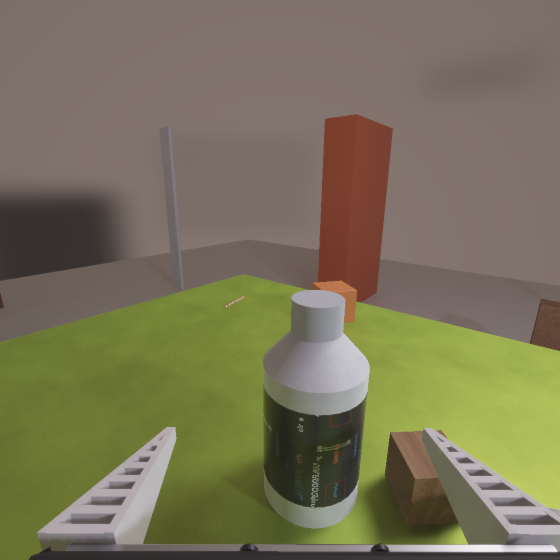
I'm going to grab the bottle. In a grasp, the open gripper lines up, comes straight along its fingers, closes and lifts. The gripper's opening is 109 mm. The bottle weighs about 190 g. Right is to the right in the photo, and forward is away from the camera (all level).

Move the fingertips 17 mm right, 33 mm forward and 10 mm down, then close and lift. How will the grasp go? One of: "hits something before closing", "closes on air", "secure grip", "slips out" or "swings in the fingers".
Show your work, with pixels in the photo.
Open fingertips: (227, 402) and (425, 403)
Their height above the table: 64 mm
Way in: clear.
The fingers overlap it by 21 mm from their tips.
Width at the pads: 55 mm
Once gripped, the pads press on it about 15° from head-on.
Weight: about 190 g
Center of mass: (312, 413)
The pads can hold that.
Answer: secure grip

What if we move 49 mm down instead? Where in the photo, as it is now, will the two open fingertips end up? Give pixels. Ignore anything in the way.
(184, 515) and (409, 516)

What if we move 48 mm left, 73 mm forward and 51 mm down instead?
(145, 415) and (300, 416)

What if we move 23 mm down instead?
(179, 473) and (416, 473)

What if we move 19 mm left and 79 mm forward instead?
(184, 346) and (344, 347)
